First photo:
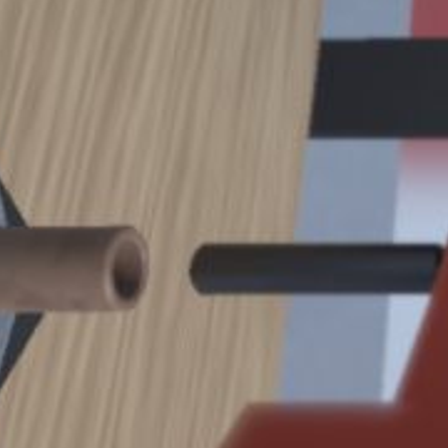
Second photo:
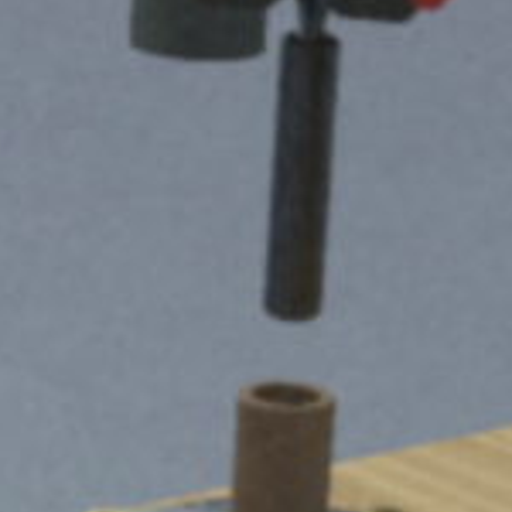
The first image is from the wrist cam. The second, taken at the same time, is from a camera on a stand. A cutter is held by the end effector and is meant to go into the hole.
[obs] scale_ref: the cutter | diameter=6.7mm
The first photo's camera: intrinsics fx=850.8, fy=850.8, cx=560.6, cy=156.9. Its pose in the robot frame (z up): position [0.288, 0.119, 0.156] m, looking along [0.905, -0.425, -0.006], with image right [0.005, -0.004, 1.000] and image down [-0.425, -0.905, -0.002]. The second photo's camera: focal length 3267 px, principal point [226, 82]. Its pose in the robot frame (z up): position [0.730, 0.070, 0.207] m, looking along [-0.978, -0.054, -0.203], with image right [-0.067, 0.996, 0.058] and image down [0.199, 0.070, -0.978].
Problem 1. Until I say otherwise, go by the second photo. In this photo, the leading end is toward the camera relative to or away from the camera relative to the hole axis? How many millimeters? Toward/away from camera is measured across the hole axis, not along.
away, 0.1 mm
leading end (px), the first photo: [198, 269]
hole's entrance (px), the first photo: [129, 268]
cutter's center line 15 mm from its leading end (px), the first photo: [314, 269]
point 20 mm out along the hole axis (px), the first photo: [284, 268]
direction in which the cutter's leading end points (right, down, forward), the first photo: [-1.00, 0.00, 0.01]
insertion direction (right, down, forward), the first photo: [-1.00, 0.00, 0.01]
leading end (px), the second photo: [291, 315]
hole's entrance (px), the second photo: [286, 394]
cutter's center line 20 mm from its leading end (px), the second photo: [304, 139]
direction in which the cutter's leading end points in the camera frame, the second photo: [-0.06, 0.98, 0.20]
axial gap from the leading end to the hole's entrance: 9.0 mm
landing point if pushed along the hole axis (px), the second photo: [286, 393]
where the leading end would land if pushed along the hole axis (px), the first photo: [129, 269]
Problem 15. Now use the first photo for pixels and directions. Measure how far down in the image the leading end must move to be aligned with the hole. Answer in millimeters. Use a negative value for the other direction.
0.0
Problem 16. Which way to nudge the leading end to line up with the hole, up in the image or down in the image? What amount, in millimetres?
0.0 mm
